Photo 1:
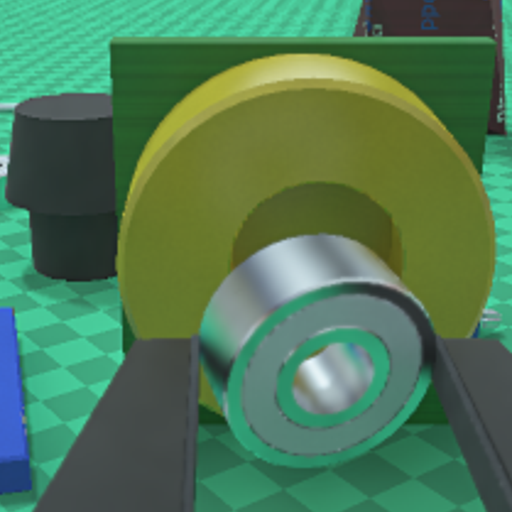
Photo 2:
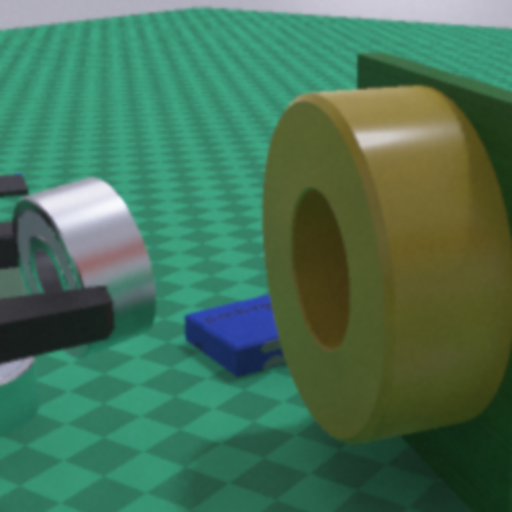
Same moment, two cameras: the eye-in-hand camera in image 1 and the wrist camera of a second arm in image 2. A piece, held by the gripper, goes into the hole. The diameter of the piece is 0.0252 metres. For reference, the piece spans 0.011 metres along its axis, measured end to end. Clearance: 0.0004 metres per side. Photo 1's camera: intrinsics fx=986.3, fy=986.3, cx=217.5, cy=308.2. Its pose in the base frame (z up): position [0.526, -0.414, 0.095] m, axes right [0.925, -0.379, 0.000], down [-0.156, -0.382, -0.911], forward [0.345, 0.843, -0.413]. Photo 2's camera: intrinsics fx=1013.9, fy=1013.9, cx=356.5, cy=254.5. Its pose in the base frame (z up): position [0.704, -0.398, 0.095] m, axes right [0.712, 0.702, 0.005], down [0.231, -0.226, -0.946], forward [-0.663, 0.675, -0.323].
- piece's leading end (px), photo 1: [300, 329]
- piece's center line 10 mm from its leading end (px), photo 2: [52, 278]
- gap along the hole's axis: 31.4 mm
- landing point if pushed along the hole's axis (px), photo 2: [306, 233]
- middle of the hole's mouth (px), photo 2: [318, 269]
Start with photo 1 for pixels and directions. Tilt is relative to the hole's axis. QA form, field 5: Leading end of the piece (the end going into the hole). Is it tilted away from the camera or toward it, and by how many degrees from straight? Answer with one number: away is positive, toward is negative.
-10°
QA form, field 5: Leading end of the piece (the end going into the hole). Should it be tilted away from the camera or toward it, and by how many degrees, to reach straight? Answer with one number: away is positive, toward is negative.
10°
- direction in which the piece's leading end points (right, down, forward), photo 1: [-0.28, -0.50, 0.82]
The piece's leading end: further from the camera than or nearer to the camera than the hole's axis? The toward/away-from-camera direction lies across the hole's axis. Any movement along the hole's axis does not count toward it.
nearer
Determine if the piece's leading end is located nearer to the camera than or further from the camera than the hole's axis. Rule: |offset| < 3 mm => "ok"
nearer
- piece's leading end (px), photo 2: [114, 257]
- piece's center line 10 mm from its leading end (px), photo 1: [331, 376]
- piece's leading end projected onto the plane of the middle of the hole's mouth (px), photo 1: [284, 237]
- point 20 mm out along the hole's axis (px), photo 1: [331, 323]
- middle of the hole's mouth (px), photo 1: [317, 266]
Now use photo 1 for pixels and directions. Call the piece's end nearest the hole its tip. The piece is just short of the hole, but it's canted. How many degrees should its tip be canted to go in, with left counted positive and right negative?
-14°
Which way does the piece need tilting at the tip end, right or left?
Right
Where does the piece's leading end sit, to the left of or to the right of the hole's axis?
left
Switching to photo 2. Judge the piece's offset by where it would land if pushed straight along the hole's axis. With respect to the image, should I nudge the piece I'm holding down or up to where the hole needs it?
down
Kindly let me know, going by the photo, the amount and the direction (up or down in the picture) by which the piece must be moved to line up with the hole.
Down, 6.1 mm
